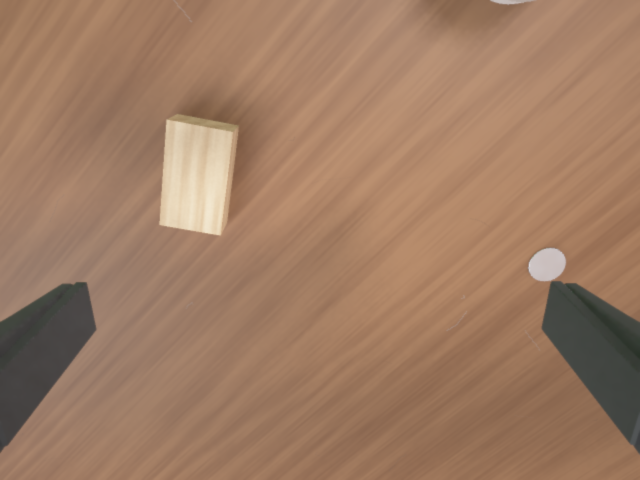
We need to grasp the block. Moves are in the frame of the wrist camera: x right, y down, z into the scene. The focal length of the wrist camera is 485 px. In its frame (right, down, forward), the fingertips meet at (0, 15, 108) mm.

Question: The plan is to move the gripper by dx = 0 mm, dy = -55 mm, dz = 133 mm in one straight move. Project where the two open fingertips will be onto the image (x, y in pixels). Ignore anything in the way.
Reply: (217, 159) and (420, 158)

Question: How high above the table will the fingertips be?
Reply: 9 mm

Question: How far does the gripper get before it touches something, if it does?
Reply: About 135 mm
